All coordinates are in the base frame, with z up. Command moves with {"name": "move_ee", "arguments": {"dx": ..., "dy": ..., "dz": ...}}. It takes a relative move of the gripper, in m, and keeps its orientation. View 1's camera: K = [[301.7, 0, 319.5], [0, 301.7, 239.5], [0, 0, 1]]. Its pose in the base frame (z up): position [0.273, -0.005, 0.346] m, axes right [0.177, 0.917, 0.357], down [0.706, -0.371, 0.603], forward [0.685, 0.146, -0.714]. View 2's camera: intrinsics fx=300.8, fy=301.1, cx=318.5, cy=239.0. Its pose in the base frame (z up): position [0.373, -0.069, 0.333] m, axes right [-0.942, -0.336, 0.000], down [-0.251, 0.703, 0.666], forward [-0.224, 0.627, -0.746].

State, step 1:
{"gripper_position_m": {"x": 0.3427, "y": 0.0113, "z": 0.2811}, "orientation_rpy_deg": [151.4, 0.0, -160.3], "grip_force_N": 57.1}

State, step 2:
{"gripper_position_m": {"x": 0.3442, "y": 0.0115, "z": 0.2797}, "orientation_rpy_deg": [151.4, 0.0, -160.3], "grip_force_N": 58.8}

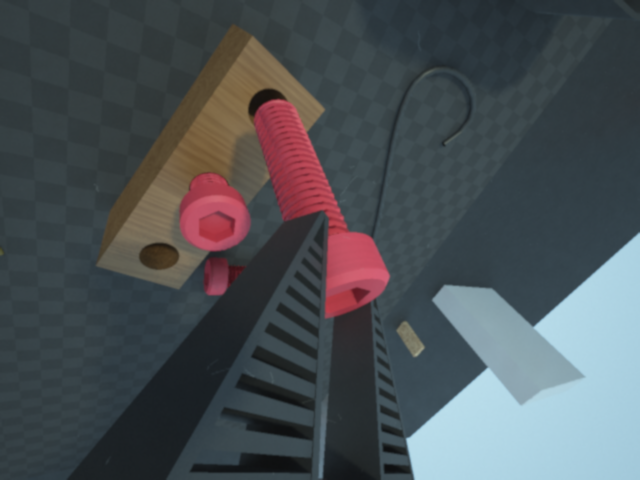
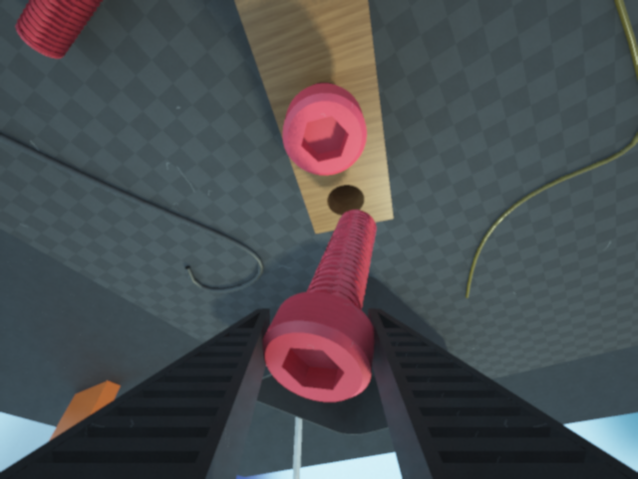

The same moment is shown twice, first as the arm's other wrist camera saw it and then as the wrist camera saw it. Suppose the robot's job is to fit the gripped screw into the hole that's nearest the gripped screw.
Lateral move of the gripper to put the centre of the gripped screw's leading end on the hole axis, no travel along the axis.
{"name": "move_ee", "arguments": {"dx": 0.0038, "dy": 0.0015, "dz": 0.0000}}
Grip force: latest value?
58.8 N
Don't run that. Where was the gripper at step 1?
{"x": 0.3427, "y": 0.0113, "z": 0.2811}
